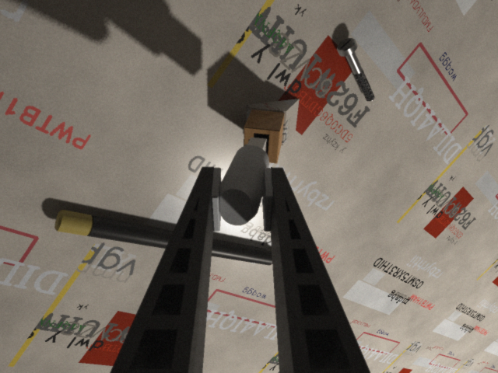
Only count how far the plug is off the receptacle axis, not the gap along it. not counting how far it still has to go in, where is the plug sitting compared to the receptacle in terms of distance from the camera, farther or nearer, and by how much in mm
nearer, 2 mm
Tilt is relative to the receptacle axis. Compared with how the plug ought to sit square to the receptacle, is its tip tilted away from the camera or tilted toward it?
Away from the camera
